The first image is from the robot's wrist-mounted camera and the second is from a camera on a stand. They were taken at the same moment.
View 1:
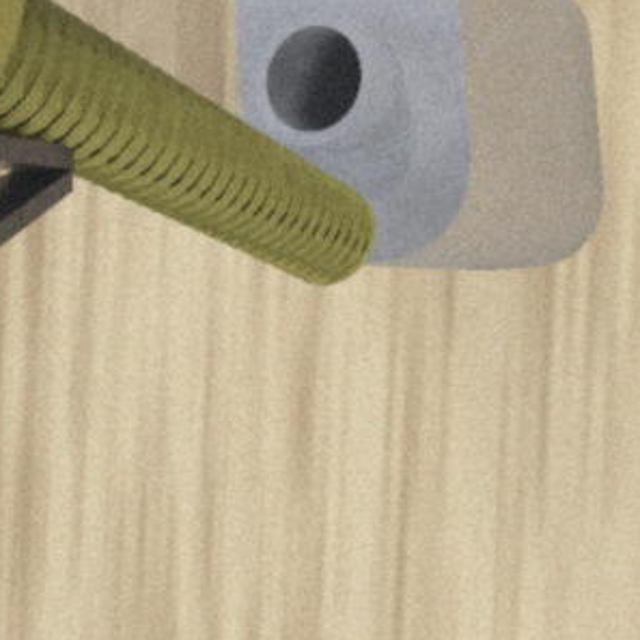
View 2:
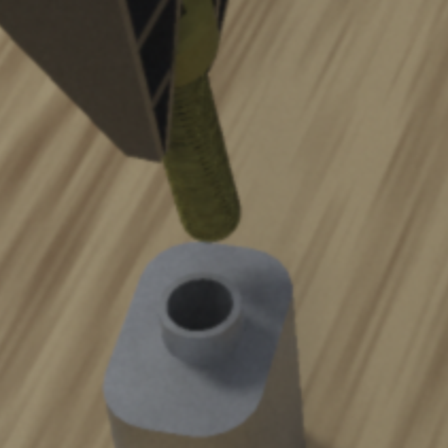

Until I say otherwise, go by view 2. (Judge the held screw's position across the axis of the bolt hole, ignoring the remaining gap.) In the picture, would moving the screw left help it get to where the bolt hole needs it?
Yes

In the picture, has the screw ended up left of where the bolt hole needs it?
No

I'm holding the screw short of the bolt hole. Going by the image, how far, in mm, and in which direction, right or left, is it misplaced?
3.5 mm, right

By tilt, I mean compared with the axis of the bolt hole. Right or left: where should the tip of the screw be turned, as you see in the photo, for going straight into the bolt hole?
left

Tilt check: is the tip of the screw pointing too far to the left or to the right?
right

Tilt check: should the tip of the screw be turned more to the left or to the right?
left

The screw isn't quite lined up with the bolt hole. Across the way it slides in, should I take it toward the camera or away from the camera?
toward

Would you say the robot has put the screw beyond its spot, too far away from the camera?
Yes

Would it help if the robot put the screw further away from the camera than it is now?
No

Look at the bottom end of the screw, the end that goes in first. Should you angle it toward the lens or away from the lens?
toward

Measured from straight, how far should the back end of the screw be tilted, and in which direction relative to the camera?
12°, away from the camera
